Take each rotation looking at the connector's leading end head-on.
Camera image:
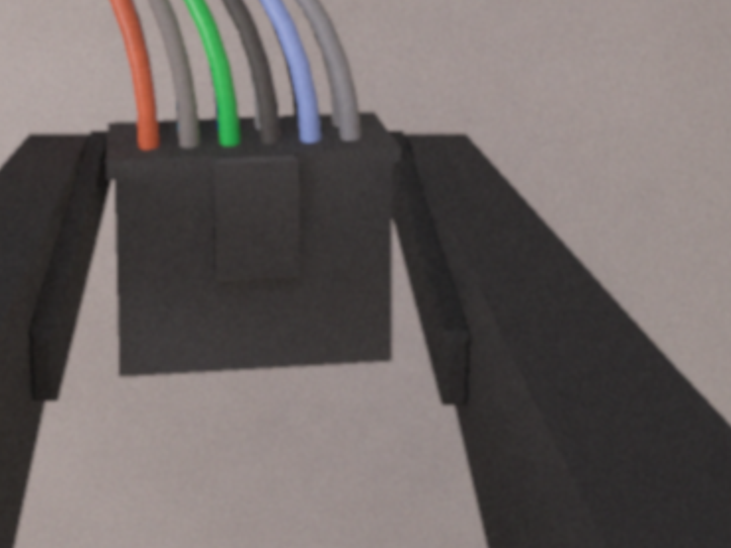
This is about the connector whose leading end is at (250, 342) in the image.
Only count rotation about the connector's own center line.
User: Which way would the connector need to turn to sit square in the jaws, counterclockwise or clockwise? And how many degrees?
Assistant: 6.4 degrees counterclockwise
